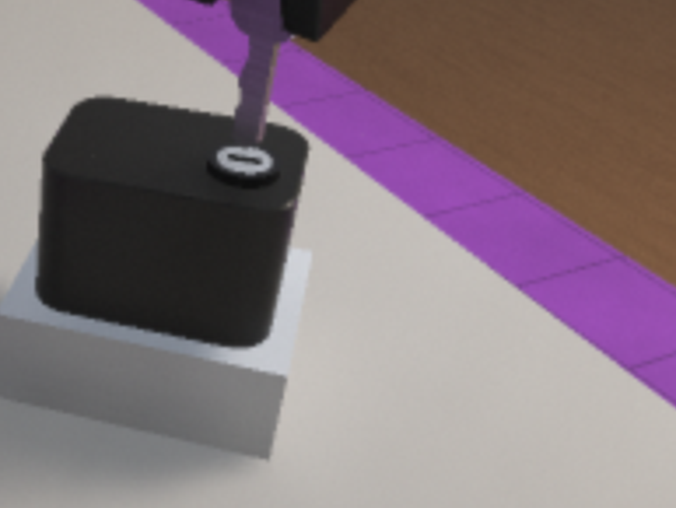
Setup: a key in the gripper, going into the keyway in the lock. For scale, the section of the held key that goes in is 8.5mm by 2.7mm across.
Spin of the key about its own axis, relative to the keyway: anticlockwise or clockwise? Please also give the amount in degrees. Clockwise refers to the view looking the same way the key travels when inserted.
Can't tell exactly from this view: somewhere between 46° clockwise and 4° anticlockwise. A closer look or another angle would help.
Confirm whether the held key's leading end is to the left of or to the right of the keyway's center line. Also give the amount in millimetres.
Left, 0.7 mm
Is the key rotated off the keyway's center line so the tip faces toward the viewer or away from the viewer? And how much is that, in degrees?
0°
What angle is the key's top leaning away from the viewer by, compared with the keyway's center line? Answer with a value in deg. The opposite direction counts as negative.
0
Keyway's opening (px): (244, 159)
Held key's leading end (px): (244, 146)
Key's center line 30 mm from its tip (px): (262, 38)
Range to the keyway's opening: 31.9 cm
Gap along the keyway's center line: 3.8 mm
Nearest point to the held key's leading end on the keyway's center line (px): (246, 146)
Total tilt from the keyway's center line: 0°
